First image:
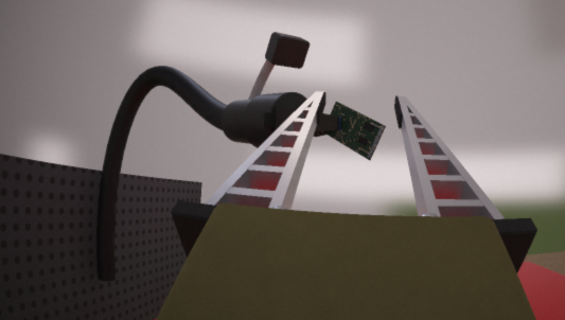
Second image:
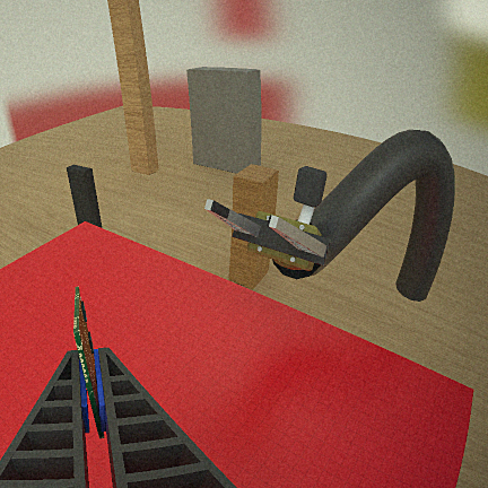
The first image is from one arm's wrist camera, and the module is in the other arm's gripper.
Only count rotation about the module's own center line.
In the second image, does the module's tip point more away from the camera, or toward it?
away
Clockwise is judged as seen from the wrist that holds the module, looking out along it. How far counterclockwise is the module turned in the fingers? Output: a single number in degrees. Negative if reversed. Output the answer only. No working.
7
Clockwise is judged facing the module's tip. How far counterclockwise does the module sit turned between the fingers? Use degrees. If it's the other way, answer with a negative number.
-7
